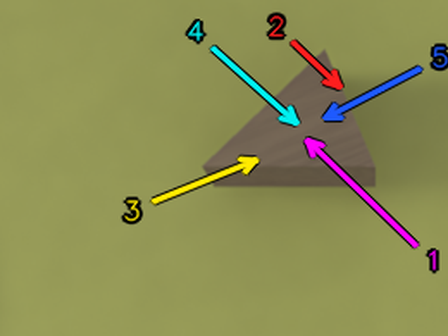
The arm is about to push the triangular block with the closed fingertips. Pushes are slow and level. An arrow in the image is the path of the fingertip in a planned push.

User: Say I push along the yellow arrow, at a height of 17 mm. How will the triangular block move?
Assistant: It slides along with almost no turn.
